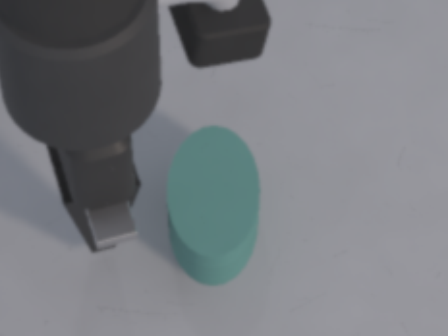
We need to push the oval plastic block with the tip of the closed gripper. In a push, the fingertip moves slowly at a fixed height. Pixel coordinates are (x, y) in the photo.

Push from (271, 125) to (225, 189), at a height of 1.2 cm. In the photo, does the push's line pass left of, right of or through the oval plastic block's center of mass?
Through it

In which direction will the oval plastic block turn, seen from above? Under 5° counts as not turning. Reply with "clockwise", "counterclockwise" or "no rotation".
no rotation
